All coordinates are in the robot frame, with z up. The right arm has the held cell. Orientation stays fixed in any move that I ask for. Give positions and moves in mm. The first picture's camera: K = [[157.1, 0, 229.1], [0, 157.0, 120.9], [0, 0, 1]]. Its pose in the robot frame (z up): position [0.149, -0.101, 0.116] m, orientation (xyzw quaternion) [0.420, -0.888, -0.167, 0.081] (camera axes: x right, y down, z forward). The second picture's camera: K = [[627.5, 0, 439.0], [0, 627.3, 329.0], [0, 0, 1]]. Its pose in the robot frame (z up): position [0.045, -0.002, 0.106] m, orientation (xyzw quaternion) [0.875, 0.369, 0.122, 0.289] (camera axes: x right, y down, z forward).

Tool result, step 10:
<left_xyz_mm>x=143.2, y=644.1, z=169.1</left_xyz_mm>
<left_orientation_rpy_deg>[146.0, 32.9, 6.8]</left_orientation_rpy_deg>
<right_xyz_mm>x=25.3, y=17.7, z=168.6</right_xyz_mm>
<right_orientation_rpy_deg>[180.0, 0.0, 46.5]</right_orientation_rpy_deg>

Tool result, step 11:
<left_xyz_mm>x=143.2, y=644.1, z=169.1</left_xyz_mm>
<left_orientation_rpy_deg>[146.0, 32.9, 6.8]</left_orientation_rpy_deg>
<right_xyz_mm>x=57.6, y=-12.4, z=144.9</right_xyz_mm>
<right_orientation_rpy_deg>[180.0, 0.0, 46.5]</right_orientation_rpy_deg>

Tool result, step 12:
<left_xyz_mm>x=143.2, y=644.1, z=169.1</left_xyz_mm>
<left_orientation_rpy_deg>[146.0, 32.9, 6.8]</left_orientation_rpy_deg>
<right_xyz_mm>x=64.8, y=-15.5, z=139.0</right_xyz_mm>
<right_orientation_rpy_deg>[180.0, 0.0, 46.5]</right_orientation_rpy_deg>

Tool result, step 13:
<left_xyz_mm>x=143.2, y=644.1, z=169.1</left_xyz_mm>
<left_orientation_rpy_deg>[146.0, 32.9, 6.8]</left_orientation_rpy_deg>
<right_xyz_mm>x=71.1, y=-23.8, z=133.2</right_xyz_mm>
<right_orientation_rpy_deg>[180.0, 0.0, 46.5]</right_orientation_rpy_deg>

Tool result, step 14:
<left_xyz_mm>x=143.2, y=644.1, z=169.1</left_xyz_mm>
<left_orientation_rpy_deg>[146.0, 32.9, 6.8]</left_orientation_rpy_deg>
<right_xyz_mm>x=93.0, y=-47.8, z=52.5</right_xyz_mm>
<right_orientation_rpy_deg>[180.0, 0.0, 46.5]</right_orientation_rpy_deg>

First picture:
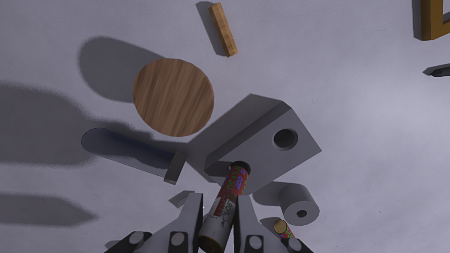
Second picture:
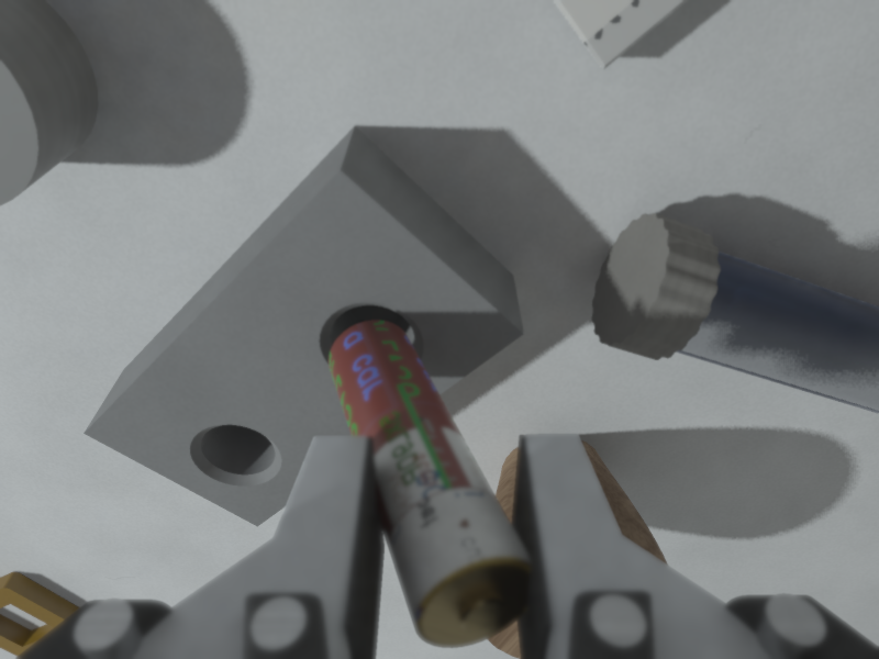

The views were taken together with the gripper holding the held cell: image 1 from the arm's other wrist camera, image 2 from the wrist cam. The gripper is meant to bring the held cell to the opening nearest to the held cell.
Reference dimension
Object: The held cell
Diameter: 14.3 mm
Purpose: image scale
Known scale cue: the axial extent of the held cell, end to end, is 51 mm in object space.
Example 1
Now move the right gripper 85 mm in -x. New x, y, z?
x=8.0, y=-47.8, z=52.5

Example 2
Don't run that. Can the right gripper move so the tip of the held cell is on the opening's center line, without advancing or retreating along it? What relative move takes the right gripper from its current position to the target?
x=0.2, y=-0.2, z=0.0
